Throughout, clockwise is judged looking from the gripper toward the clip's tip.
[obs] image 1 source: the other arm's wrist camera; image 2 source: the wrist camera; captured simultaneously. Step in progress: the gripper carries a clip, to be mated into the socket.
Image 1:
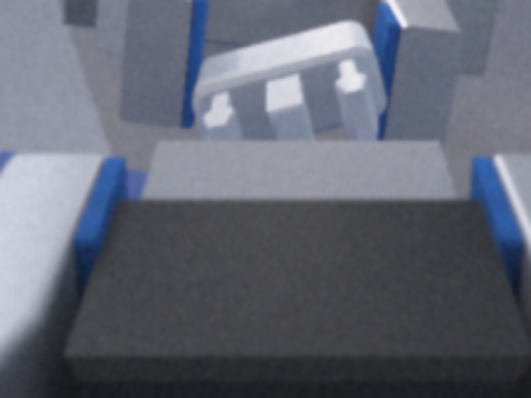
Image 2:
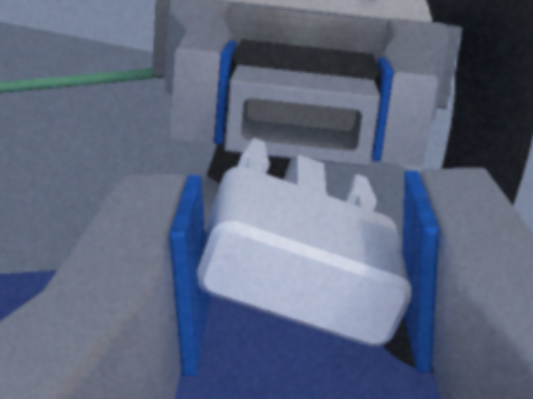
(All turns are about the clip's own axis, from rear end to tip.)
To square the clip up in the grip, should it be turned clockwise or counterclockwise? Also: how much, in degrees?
22° counterclockwise
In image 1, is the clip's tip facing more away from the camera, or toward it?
toward
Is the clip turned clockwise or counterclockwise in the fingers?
clockwise
